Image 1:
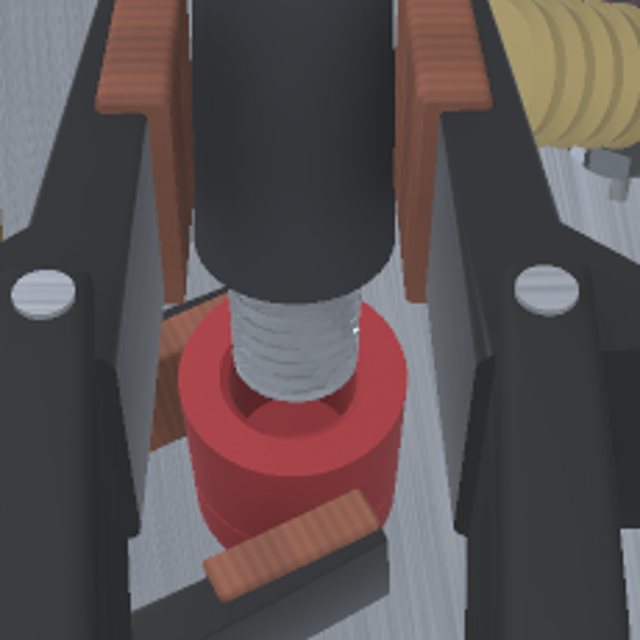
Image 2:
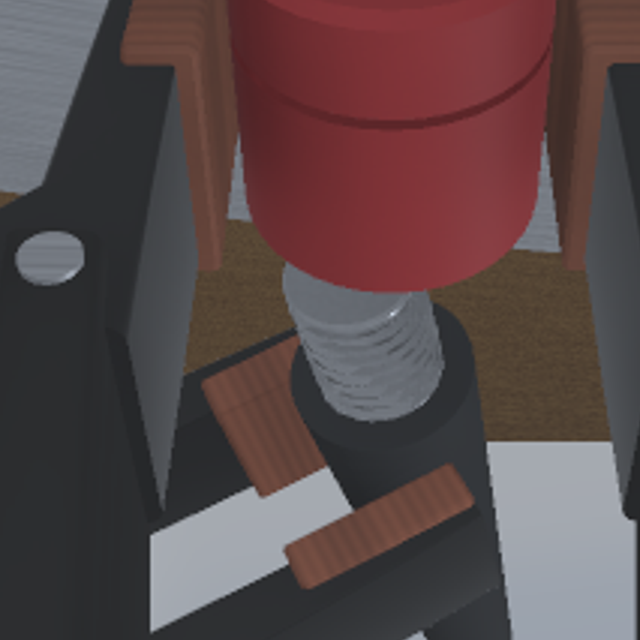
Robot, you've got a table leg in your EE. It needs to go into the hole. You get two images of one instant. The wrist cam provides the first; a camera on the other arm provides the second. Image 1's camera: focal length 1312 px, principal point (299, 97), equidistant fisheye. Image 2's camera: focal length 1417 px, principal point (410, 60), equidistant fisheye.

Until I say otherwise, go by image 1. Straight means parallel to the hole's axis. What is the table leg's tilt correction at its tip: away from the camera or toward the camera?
The tip needs 11° away from the camera.
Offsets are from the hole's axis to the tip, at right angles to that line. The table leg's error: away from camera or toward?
Toward the camera.
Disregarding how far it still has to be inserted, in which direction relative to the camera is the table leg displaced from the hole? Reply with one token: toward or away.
toward
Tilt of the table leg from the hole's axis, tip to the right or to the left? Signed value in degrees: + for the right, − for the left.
-1
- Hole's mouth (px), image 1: (292, 374)
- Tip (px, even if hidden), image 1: (295, 357)
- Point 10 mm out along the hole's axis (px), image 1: (291, 334)
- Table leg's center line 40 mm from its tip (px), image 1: (293, 97)
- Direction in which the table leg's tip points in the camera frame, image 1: [0.00, 0.81, 0.59]
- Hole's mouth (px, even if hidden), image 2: (391, 181)
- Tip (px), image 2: (349, 270)
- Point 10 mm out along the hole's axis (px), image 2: (391, 244)
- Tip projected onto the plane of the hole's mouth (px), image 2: (346, 193)
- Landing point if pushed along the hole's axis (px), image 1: (296, 406)
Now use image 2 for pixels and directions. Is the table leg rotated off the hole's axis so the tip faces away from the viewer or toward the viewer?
Toward
